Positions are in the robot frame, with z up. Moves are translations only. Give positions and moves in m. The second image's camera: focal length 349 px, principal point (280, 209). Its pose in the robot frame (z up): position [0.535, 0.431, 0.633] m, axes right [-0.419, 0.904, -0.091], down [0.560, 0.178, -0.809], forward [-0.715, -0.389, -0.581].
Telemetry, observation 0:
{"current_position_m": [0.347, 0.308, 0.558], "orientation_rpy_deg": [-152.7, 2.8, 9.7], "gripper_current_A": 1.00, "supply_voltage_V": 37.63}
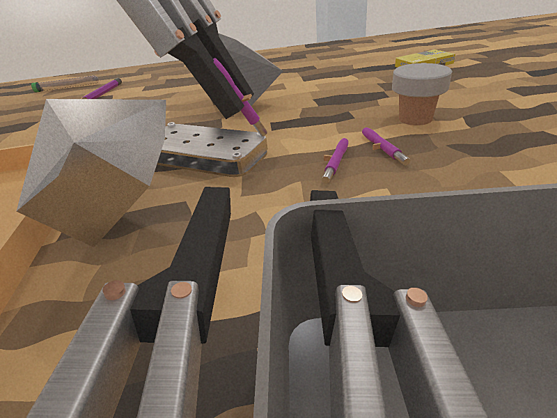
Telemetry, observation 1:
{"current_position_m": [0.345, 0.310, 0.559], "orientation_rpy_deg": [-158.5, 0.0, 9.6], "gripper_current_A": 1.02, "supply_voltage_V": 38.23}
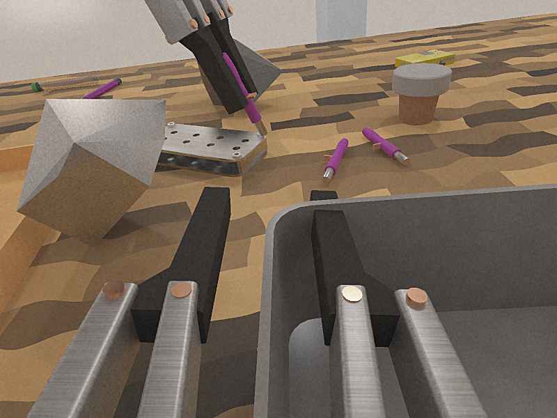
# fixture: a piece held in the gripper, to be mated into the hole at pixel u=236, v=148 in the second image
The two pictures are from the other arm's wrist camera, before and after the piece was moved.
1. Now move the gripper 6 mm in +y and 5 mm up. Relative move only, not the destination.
[0.000, 0.006, 0.005]
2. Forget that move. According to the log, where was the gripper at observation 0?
[0.347, 0.308, 0.558]
